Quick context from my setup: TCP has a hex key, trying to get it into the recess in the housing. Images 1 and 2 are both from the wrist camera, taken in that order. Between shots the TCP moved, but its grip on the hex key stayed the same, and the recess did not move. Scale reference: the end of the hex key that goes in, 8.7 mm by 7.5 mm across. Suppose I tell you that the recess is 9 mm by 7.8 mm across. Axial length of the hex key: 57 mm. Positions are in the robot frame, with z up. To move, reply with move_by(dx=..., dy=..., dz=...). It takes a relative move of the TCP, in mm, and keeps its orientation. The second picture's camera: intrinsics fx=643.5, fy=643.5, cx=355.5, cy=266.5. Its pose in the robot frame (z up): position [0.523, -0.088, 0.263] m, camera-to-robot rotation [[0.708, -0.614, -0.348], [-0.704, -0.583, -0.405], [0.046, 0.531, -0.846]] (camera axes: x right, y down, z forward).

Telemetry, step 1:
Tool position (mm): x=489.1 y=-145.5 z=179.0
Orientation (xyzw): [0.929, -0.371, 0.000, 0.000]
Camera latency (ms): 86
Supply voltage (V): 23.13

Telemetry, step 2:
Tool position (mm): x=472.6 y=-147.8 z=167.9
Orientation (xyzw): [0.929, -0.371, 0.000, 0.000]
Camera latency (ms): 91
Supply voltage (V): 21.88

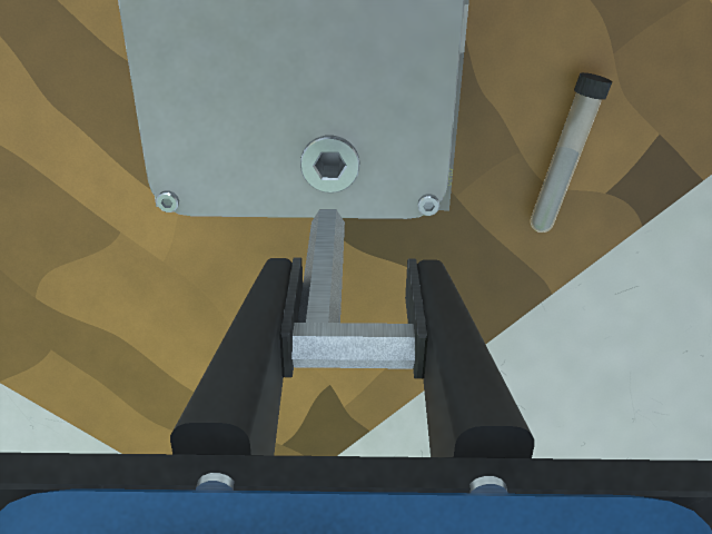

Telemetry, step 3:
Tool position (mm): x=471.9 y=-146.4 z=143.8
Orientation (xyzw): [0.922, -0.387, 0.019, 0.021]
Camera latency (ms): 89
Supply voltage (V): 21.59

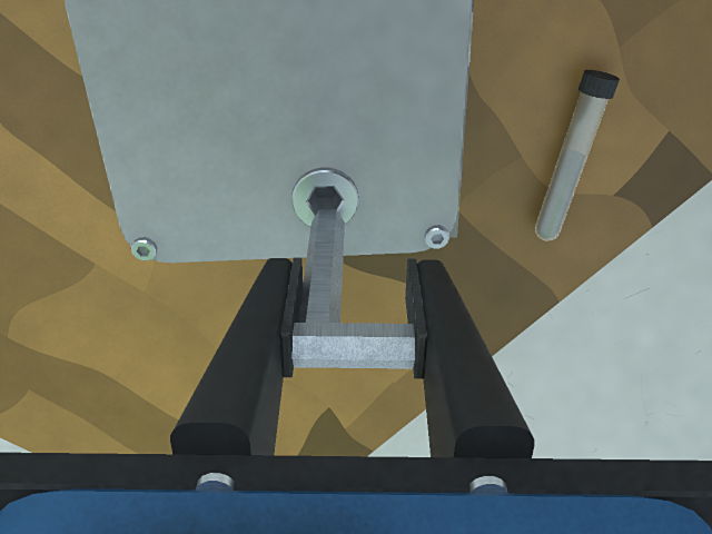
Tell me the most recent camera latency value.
89 ms

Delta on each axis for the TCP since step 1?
x=-17.2 y=-0.9 z=-35.2

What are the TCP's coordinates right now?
x=471.9 y=-146.4 z=143.8

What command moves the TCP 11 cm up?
move_by(dx=0.0, dy=0.0, dz=110.0)
